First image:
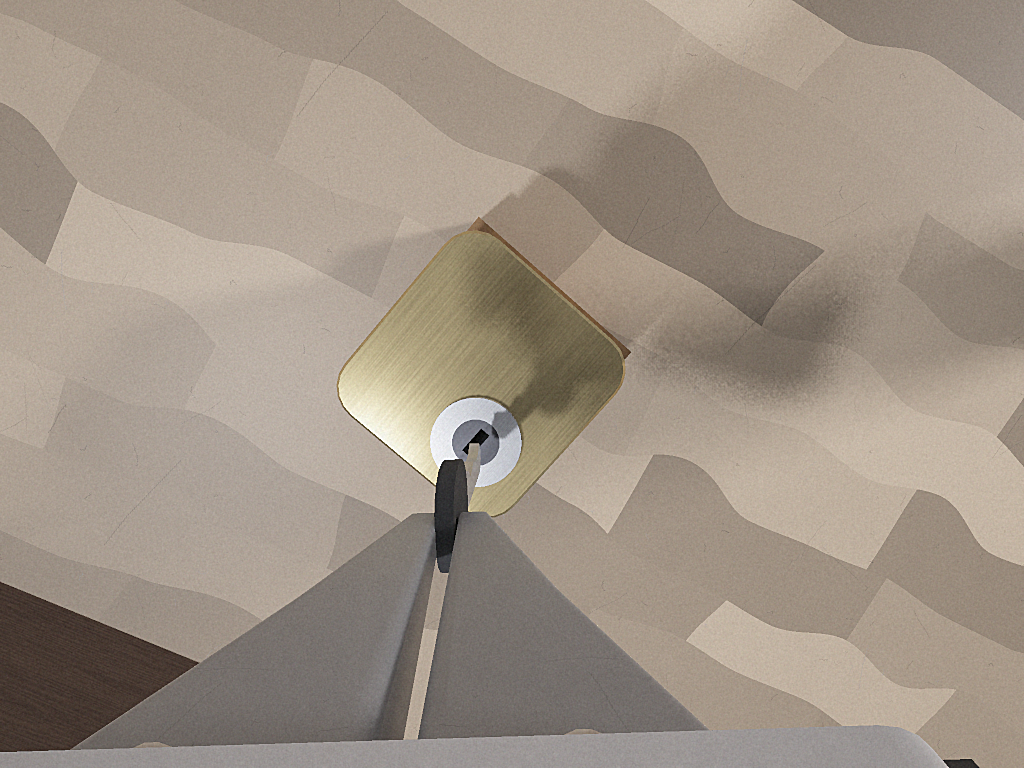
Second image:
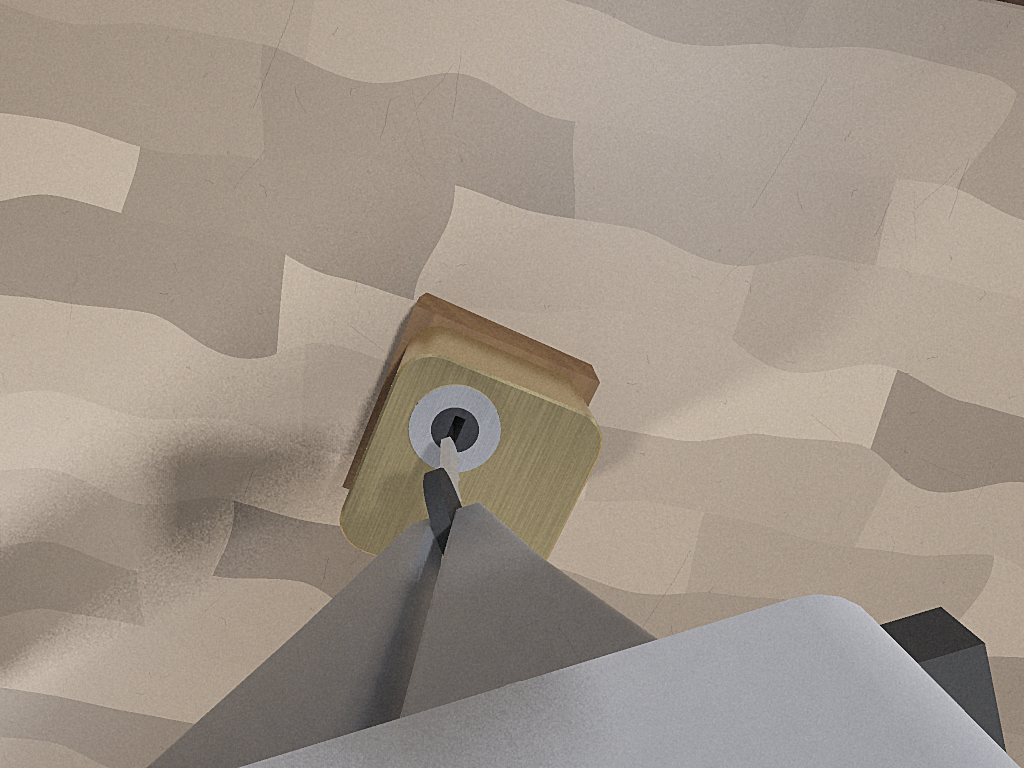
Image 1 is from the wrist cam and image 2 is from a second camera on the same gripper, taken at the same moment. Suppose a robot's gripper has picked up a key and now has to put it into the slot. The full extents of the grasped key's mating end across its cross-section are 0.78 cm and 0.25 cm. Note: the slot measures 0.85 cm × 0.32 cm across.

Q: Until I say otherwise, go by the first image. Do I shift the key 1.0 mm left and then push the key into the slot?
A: Not yet. Roll the key 42° clockwise, as seen from its back end. Then make that move, and push it straight in.
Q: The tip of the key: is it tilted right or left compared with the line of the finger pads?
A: Right
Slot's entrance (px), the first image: (475,442)
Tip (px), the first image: (475,454)
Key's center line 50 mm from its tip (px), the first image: (448,526)
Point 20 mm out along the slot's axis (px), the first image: (470,461)
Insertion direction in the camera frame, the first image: [0.02, -0.14, 0.99]
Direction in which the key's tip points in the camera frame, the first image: [0.05, -0.16, 0.99]
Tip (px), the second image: (450,447)
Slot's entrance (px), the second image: (455,430)
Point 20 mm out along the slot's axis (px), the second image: (453,457)
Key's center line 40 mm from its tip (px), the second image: (450,513)
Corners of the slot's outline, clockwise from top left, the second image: (455,415), (465,419), (454,445), (444,441)
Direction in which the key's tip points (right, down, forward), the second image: [-0.09, -0.25, 0.96]
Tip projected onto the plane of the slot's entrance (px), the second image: (451,430)
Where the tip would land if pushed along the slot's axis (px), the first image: (479,443)
